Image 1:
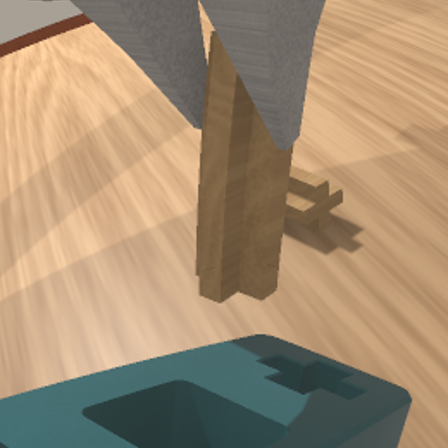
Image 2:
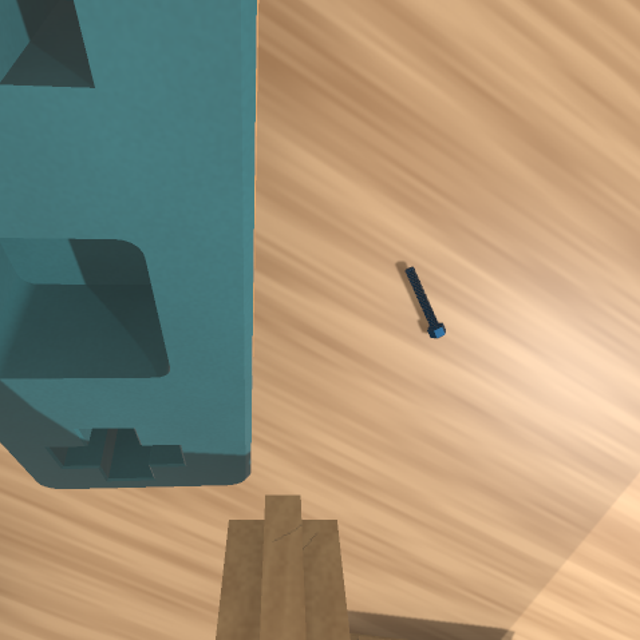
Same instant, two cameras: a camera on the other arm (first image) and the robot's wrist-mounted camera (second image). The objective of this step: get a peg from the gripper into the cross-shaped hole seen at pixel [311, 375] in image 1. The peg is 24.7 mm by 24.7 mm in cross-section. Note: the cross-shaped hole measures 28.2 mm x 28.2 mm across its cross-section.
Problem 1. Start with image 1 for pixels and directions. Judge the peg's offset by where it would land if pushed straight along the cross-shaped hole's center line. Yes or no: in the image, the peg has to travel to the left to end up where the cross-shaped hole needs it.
No
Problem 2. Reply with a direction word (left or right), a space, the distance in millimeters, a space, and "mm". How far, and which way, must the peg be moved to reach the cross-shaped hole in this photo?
right 26.9 mm
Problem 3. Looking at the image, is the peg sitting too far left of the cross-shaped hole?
Yes
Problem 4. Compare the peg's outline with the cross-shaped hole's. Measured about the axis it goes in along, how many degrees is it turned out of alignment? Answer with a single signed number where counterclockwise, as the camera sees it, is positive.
+3 degrees
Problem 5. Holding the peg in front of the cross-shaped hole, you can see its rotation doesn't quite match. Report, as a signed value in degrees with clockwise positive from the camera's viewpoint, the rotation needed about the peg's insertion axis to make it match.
+3 degrees
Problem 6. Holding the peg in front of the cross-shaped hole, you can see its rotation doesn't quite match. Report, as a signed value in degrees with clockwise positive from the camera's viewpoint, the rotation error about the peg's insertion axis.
-3 degrees
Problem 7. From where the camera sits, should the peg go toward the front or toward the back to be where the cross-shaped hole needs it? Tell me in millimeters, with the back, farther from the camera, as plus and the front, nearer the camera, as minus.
-28.2 mm
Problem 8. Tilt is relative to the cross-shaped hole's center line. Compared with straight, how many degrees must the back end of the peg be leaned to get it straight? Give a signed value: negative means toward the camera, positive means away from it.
+19°
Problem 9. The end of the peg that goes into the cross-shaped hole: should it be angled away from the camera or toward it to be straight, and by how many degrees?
Toward the camera, 19°
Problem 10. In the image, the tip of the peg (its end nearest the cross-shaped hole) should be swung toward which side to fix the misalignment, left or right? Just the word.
left
